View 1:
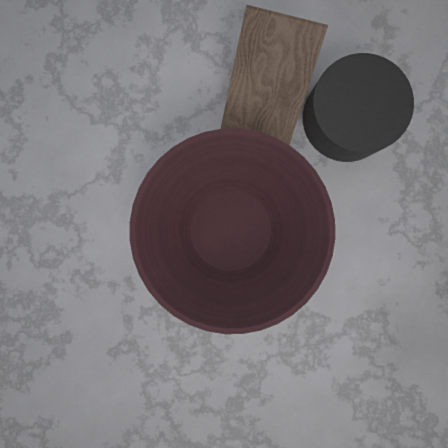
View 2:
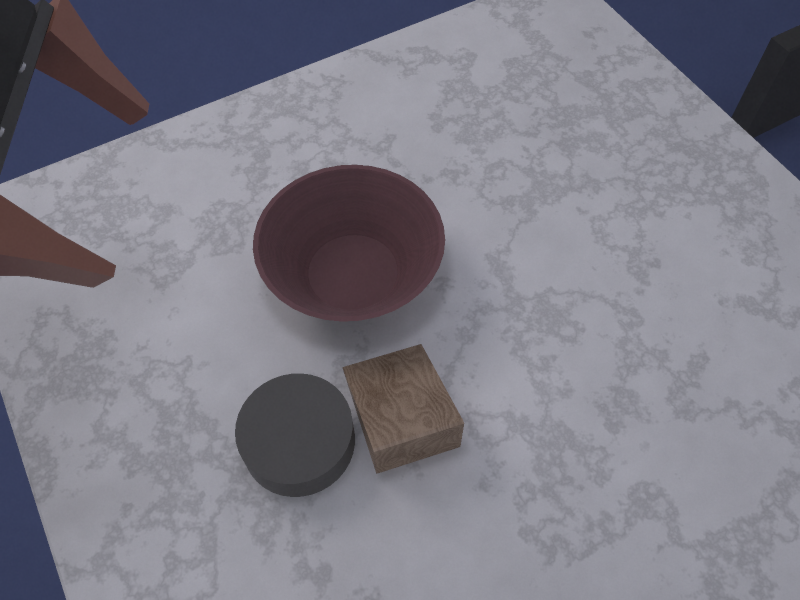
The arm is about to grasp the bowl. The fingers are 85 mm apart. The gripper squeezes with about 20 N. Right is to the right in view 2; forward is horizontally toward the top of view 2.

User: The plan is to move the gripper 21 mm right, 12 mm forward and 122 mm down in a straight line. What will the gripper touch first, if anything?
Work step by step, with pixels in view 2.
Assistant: Path of the gripper's tip: (124, 190) to (231, 308)
Height above the table: 189 mm to 66 mm
Nothing is in the way.
Answer: Nothing
